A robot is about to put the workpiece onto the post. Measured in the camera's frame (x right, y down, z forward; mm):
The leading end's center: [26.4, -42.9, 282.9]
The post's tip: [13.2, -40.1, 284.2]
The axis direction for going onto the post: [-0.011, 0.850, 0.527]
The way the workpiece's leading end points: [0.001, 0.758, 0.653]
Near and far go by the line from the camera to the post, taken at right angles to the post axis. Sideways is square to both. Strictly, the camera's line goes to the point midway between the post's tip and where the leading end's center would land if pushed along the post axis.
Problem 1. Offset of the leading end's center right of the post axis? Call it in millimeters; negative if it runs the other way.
13.1

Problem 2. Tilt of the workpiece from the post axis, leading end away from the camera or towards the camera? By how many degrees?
Away, 9°

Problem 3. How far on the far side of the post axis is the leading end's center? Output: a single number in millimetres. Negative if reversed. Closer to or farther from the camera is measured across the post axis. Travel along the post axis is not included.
1.4
